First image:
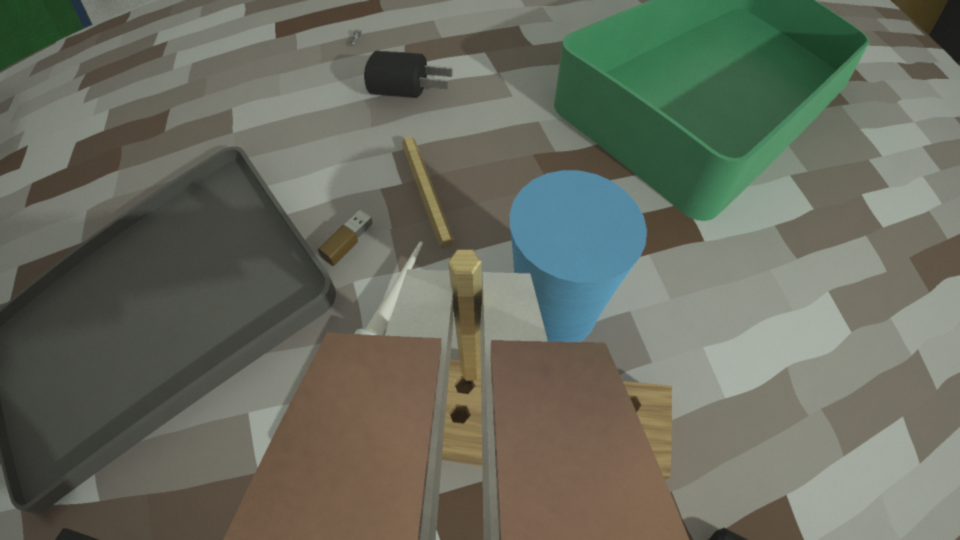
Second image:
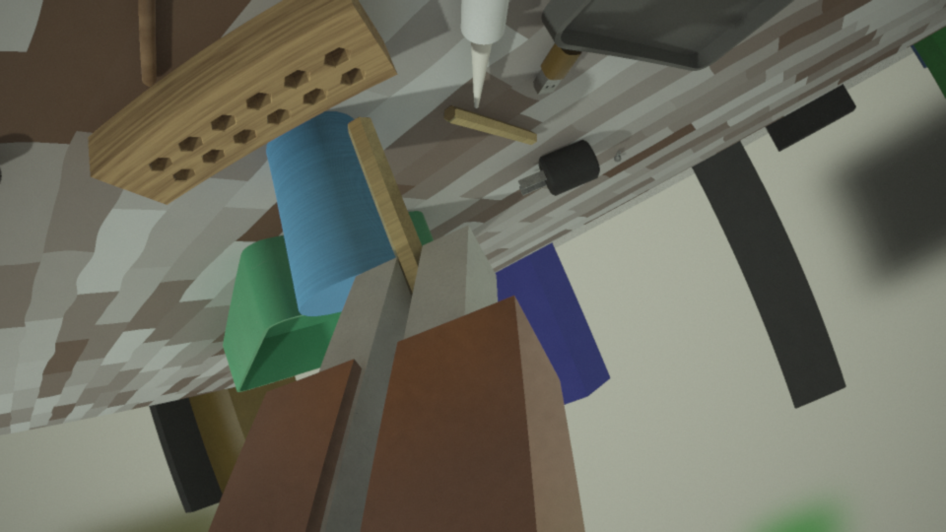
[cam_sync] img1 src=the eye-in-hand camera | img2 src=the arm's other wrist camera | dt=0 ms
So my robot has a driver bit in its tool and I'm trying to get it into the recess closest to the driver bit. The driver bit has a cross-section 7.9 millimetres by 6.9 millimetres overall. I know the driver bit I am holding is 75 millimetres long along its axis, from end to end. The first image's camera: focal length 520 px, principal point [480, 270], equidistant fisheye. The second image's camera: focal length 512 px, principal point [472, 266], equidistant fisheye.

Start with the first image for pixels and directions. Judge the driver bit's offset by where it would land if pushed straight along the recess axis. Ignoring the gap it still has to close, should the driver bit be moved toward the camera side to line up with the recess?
No
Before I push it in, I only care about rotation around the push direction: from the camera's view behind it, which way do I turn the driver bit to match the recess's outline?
Clockwise
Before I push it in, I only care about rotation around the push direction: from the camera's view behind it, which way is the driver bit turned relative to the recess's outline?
Counterclockwise
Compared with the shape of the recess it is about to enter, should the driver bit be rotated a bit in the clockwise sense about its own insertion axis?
Yes
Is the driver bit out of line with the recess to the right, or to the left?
right
